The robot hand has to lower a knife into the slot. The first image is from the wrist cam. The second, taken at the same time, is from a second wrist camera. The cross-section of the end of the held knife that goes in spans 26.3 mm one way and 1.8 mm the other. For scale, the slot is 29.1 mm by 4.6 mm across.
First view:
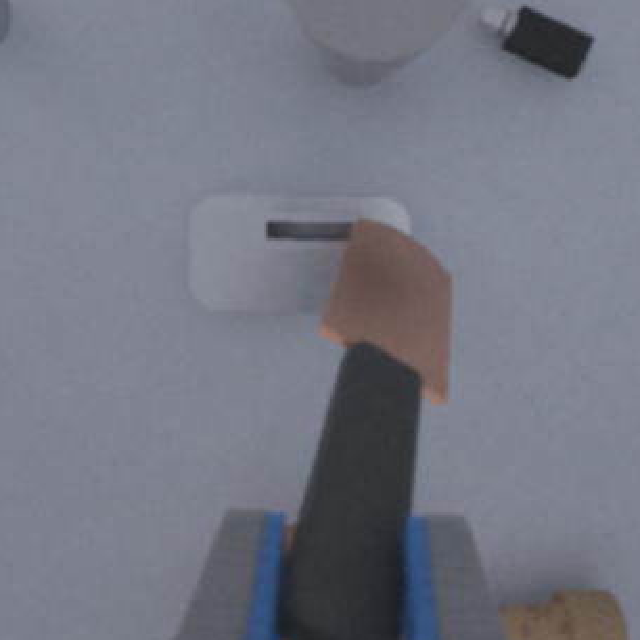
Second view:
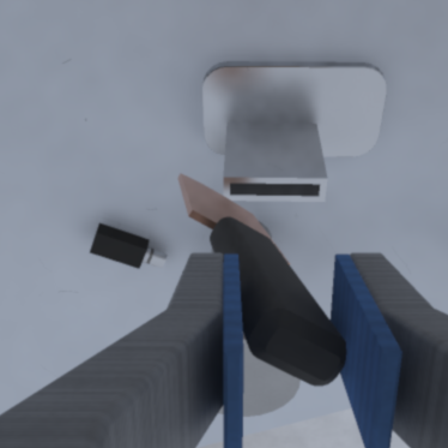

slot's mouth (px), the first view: [324, 231]
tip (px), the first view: [406, 236]
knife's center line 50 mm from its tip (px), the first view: [387, 341]
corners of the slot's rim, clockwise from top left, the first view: [265, 220], [384, 222], [383, 241], [265, 239]
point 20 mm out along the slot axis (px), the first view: [324, 233]
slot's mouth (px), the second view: [274, 189]
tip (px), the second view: [213, 191]
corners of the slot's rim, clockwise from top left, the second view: [229, 183], [320, 184], [318, 196], [229, 195]
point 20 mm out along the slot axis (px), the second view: [276, 225]
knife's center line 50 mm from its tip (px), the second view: [235, 231]
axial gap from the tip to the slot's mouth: 3.0 mm
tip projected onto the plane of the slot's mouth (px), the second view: [213, 186]
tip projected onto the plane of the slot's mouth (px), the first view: [404, 235]
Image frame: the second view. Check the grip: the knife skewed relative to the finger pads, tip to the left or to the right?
left
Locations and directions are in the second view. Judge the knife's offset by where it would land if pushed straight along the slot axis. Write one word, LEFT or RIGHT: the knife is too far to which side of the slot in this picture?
LEFT
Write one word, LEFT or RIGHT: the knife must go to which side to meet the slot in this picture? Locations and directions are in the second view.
RIGHT
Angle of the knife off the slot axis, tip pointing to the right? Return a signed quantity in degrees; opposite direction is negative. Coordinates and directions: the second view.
-9.0
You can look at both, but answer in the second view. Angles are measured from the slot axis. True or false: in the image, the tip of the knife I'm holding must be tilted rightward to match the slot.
True
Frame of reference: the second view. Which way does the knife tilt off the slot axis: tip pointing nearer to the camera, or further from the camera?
further
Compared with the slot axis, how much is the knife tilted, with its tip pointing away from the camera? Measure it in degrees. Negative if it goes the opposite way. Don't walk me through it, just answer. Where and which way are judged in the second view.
+21.2
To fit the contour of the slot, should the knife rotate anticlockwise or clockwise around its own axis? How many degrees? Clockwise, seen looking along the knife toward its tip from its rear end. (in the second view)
anticlockwise, 32.1°
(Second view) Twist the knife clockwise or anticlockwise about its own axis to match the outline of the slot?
anticlockwise
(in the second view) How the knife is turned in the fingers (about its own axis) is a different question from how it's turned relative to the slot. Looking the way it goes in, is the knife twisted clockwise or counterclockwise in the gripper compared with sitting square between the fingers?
It's twisted clockwise in the gripper.
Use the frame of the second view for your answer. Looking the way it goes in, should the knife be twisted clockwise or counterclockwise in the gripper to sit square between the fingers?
It should be twisted counterclockwise in the gripper.
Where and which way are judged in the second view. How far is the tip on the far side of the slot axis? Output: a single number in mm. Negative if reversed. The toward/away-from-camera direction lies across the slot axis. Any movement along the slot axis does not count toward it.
-0.9
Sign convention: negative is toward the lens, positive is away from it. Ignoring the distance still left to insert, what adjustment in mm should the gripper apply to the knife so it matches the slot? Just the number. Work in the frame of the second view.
0.9
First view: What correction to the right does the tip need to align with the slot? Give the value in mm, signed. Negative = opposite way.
-19.7
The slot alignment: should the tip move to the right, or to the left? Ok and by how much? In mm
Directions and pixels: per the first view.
left, 19.7 mm
